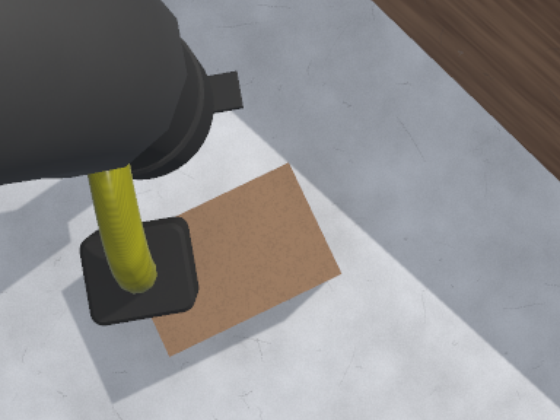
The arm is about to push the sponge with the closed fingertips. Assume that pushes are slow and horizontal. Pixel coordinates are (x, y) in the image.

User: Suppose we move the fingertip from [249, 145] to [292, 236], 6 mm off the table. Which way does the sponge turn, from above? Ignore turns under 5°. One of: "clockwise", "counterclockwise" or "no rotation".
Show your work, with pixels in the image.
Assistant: In the image, it goes mostly down.
The center of mass is at [231, 257].
The push's line passes right of the center of mass.
Pushing down, right of the center of mass, turns it clockwise.
Answer: clockwise
